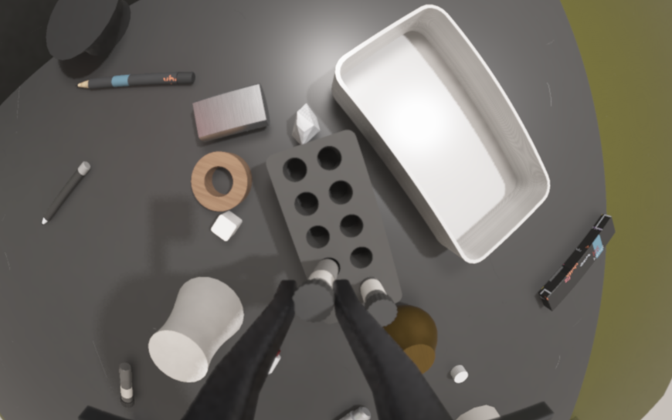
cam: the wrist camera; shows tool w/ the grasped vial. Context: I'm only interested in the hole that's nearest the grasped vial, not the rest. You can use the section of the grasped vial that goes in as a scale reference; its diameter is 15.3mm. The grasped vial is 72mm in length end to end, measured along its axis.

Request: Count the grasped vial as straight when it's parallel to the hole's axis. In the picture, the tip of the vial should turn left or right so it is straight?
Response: left
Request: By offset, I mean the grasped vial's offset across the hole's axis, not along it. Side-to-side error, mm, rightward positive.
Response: -1.3 mm
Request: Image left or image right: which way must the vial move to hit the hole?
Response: Image right
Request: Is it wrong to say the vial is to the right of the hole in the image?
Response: Yes
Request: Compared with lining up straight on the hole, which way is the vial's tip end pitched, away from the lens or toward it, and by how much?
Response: Away from the lens, 9.0°
